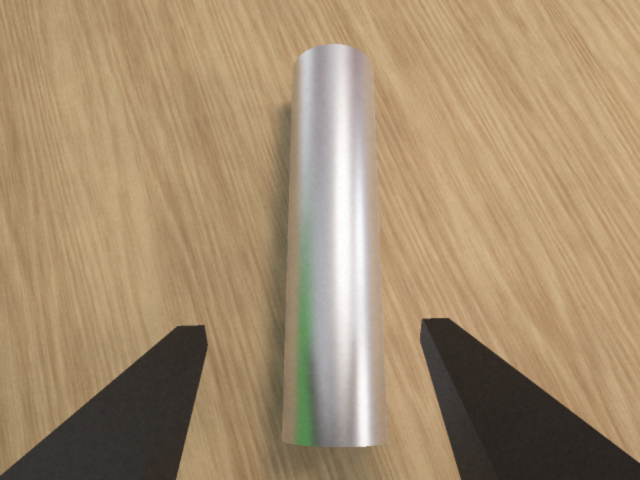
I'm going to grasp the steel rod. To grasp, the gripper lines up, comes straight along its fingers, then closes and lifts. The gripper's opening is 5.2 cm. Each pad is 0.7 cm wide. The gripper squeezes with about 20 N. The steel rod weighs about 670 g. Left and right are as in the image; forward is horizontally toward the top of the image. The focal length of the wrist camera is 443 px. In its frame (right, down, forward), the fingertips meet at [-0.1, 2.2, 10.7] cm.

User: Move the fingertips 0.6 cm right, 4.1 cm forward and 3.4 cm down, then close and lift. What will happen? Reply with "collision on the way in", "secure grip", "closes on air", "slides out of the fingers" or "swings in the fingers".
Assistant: secure grip

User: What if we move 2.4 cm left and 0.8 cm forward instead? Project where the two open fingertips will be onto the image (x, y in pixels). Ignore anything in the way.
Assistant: [109, 302] and [320, 296]

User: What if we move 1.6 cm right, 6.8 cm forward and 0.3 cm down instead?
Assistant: [280, 103] and [454, 99]

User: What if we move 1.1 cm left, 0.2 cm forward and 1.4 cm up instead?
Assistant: [138, 318] and [381, 311]

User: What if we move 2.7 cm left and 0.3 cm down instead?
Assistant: [99, 336] and [309, 329]

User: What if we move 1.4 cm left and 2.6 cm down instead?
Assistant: [178, 344] and [353, 338]
